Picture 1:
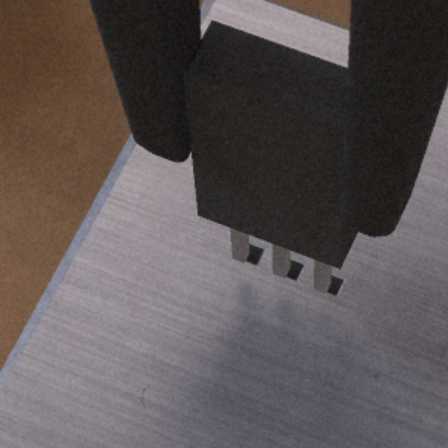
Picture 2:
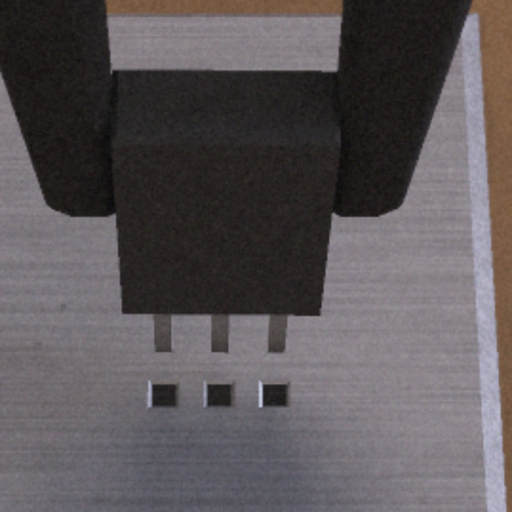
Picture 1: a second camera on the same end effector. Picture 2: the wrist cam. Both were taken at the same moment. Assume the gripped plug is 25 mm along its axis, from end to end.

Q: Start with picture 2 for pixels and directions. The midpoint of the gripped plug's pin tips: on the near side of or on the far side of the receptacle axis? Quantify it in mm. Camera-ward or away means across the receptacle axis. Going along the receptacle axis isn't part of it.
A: 2.0 mm to the far side

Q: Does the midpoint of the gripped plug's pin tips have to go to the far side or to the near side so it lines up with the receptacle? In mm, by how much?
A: 2.0 mm to the near side

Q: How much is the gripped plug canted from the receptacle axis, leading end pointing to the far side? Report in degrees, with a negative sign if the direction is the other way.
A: 0

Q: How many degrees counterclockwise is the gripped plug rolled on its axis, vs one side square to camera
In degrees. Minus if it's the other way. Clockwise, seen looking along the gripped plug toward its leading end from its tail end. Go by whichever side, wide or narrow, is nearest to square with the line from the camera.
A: 1

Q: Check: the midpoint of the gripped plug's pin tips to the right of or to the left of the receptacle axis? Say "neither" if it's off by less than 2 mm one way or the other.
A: neither

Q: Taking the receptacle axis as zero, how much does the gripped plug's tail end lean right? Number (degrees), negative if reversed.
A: 1

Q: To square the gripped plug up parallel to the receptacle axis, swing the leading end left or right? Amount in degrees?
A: 1 degree right
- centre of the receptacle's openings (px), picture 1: (291, 267)
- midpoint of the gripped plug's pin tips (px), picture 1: (281, 270)
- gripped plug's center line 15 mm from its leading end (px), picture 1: (280, 162)
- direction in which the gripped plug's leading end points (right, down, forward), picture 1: [0.01, 0.36, 0.93]
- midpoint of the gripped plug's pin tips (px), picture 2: (219, 345)
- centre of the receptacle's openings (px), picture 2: (219, 393)
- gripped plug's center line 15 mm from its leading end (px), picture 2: (223, 213)
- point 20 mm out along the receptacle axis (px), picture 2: (218, 221)
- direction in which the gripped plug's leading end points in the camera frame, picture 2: [-0.01, 0.35, 0.94]
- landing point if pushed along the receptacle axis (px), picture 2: (219, 365)
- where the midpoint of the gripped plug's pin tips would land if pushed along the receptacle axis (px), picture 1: (281, 287)

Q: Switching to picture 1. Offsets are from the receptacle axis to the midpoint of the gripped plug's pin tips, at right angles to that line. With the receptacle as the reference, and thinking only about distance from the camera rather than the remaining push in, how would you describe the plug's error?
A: Closer to the camera than the target

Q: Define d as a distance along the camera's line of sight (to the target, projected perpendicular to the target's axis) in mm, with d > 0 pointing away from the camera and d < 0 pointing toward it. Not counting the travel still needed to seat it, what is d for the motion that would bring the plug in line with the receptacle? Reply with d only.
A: 1.8

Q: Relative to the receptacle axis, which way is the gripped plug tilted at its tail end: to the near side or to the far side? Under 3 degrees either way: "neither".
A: neither

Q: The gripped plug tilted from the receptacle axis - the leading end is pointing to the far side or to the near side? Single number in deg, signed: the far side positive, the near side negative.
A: 0
